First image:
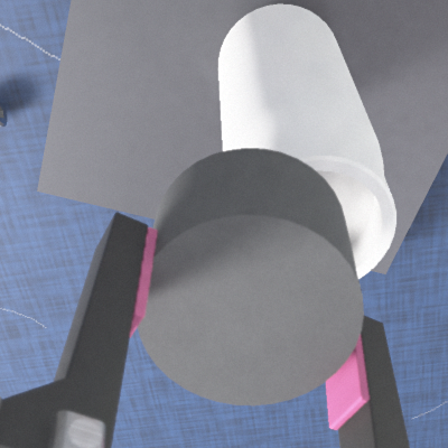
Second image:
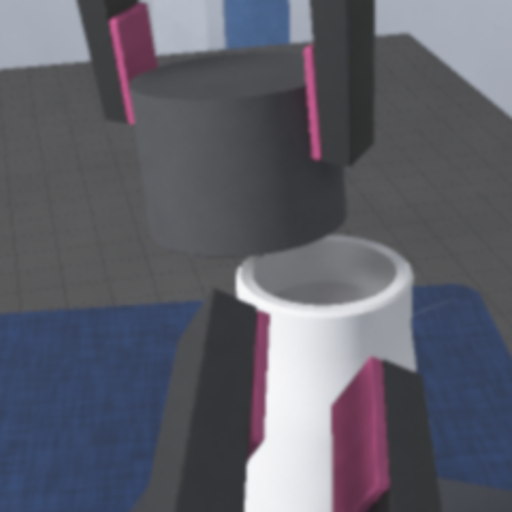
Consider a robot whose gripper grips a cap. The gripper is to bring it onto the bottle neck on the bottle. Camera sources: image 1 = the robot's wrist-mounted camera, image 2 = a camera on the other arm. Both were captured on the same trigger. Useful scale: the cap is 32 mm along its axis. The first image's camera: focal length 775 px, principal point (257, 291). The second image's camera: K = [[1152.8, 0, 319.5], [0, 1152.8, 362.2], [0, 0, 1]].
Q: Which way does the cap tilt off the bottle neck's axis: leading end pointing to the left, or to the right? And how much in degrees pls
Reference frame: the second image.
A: 3° right
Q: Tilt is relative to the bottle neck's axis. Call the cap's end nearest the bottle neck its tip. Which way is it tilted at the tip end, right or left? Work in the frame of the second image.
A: right
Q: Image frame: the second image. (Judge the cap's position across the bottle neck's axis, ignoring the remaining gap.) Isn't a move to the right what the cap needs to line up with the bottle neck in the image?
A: Yes
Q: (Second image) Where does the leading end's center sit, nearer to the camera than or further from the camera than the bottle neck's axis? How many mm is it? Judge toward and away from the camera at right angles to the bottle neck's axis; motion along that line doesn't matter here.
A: 5 mm further
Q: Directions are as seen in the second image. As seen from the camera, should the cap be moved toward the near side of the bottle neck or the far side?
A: near
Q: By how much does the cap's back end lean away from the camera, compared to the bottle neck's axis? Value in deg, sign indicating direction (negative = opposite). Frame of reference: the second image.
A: 5
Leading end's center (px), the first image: (250, 238)
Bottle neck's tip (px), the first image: (316, 230)
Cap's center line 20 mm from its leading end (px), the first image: (249, 285)
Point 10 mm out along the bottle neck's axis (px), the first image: (322, 254)
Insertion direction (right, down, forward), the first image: [-0.06, -0.60, 0.80]
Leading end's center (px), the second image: (249, 221)
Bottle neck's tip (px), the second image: (324, 271)
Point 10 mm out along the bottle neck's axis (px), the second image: (323, 229)
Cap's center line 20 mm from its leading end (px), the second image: (239, 130)
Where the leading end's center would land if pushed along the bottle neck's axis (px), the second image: (251, 262)
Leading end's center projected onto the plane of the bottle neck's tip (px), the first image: (248, 215)
